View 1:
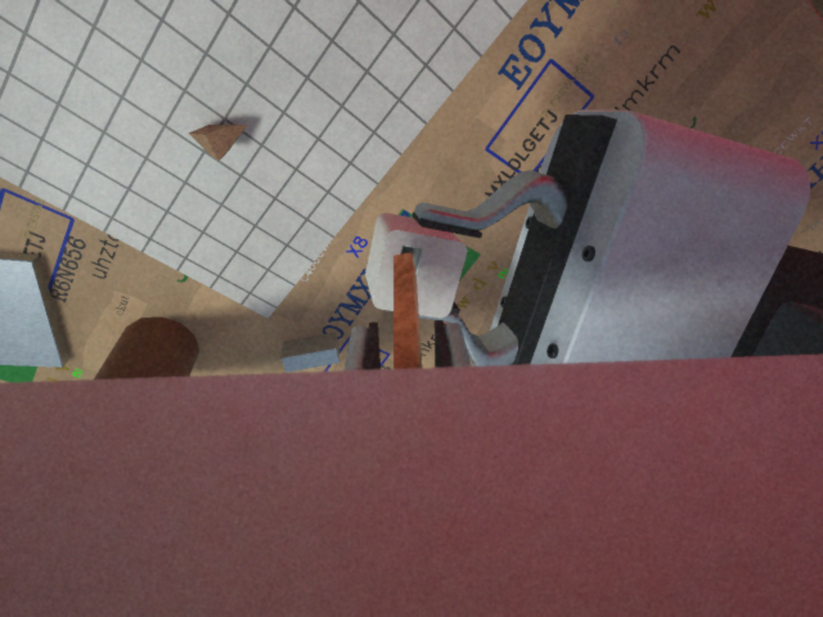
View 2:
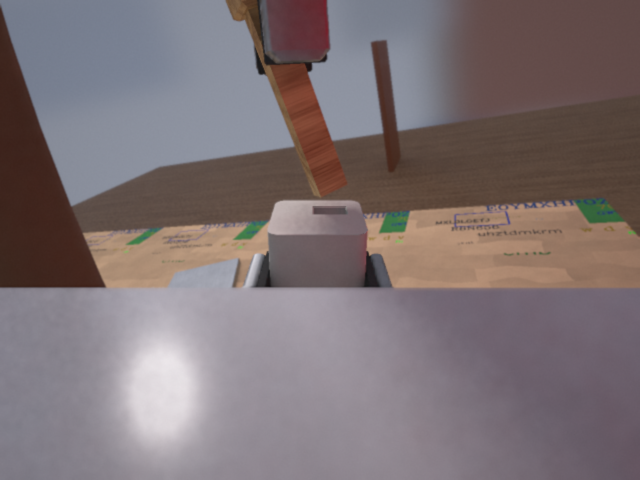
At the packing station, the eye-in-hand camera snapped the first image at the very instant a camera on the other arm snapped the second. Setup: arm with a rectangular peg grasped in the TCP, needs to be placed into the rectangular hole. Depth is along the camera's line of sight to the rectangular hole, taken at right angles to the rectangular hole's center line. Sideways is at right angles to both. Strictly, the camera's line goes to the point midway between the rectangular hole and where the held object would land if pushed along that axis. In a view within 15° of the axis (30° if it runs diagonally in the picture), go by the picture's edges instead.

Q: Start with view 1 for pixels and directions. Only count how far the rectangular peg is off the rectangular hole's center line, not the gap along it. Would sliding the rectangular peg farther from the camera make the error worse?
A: No

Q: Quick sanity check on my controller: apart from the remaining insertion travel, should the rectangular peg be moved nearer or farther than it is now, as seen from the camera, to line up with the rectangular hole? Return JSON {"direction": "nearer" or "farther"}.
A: {"direction": "farther"}

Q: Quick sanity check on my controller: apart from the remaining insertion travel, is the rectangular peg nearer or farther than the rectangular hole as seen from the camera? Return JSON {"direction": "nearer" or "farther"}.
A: {"direction": "nearer"}

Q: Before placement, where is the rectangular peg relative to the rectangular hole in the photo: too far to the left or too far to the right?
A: It's too far to the left.

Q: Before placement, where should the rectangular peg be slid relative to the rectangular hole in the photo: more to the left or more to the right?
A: It should be slid more to the right.

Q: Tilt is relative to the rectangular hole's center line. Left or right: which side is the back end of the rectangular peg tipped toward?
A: Left

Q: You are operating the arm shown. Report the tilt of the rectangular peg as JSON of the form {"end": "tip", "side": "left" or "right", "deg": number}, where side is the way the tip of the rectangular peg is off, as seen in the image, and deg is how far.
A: {"end": "tip", "side": "right", "deg": 16}

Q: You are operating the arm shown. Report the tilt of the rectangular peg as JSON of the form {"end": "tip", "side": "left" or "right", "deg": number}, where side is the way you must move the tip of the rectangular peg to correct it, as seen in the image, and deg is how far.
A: {"end": "tip", "side": "left", "deg": 16}

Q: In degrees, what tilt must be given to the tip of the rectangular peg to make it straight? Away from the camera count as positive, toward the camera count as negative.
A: +14°

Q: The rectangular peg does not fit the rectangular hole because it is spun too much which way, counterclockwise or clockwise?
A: counterclockwise

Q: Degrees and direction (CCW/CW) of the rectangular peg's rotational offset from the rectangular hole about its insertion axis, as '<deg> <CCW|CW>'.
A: 24 CCW

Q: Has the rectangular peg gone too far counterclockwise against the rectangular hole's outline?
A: Yes

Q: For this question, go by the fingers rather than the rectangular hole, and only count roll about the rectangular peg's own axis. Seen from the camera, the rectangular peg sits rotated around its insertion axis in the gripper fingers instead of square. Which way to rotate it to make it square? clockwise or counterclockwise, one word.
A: clockwise

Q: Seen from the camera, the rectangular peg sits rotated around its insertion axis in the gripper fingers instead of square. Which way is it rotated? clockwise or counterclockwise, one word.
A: counterclockwise
